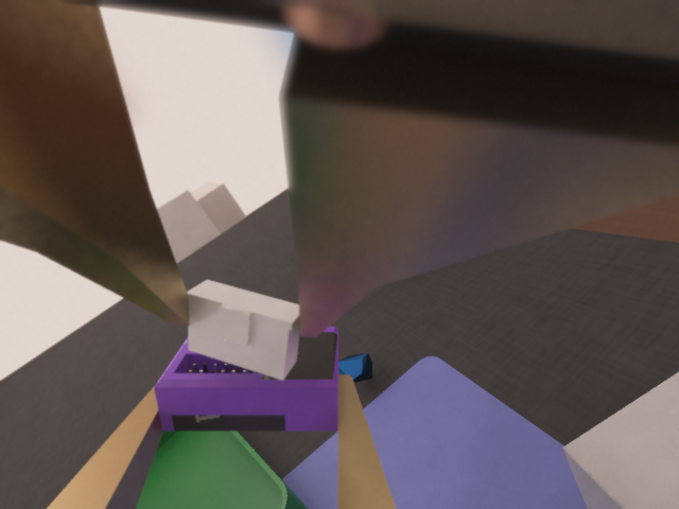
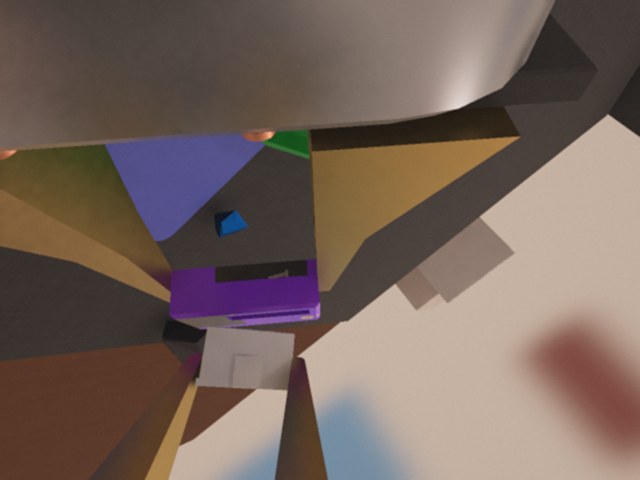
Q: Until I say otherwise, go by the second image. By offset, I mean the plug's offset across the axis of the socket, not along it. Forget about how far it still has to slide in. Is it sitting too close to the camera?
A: Yes

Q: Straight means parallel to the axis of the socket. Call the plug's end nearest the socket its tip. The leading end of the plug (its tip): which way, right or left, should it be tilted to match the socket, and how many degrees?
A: Left, 8°

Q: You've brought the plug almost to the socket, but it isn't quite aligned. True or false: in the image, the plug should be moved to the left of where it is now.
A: False

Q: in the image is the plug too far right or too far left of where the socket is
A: too far left

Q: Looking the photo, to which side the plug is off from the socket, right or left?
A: Left
